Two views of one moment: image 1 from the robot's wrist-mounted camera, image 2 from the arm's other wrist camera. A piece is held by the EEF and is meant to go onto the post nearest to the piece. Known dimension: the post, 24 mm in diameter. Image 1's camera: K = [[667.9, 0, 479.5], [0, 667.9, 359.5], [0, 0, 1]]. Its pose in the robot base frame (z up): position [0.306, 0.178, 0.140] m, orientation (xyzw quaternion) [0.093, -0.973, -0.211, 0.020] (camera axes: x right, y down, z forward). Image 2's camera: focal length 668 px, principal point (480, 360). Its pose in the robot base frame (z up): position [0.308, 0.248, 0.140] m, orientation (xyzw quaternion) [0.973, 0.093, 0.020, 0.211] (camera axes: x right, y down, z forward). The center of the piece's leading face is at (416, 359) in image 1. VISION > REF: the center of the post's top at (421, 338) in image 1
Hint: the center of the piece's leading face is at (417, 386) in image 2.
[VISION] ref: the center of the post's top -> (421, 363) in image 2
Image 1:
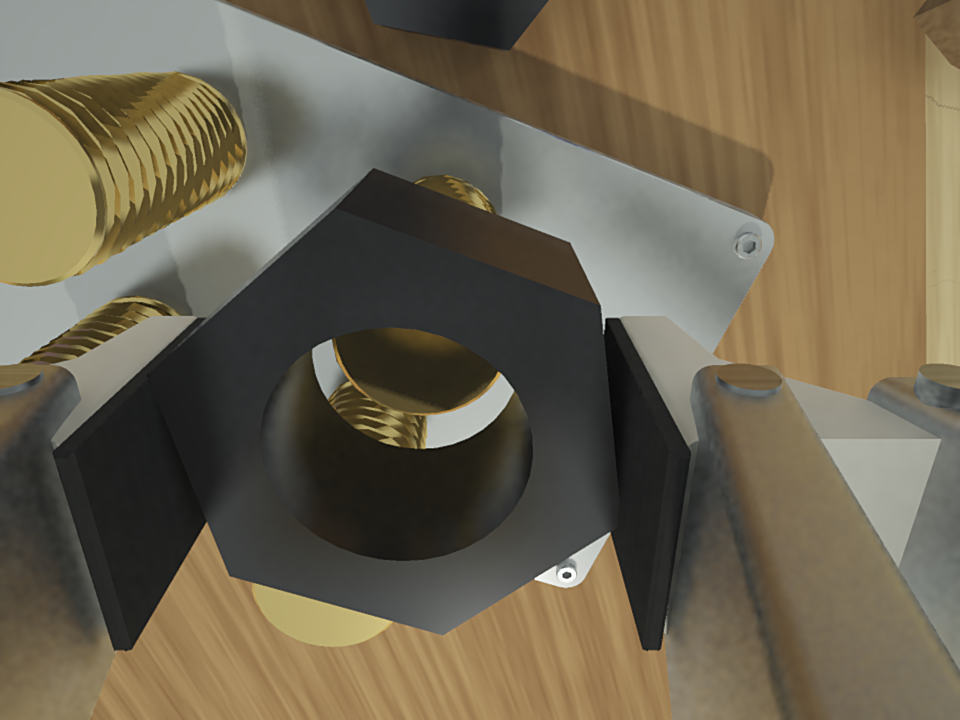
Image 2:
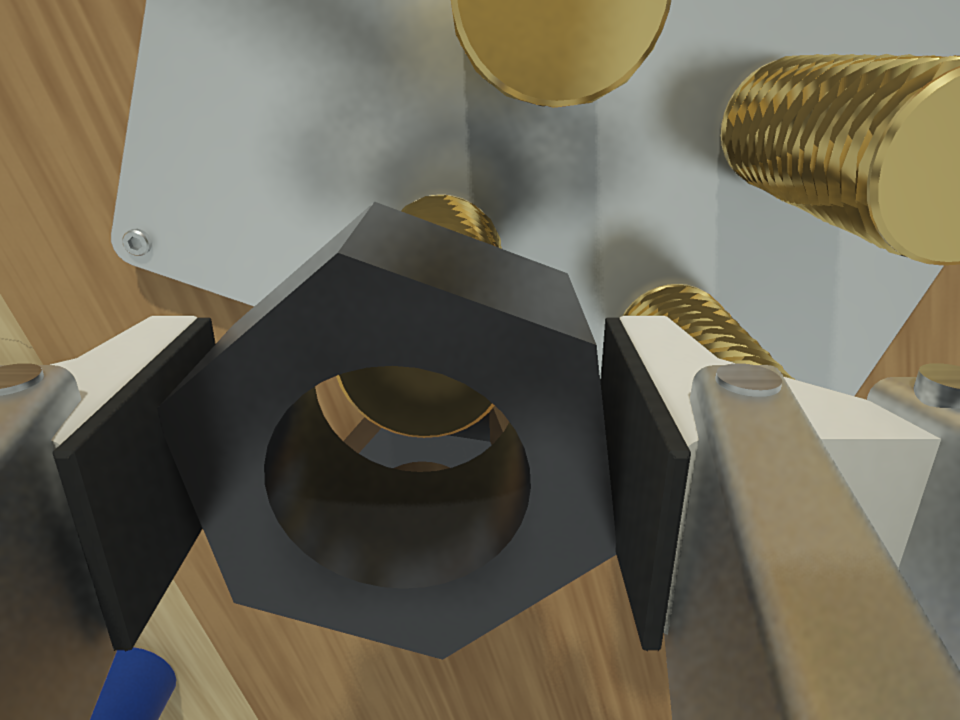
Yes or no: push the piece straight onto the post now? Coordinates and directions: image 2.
Yes. It's lined up and straight, so guide it straight on.
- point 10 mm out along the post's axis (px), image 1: (414, 372)
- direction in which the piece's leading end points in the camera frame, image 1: [0.00, -0.41, 0.91]
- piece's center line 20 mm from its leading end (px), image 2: (398, 483)
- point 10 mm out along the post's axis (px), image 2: (414, 399)
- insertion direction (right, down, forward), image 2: [0.00, -0.41, 0.91]
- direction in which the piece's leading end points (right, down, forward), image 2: [0.00, -0.41, 0.91]
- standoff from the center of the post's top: 6.6 mm
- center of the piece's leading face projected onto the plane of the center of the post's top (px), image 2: (421, 363)
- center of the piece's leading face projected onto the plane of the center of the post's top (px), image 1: (421, 338)
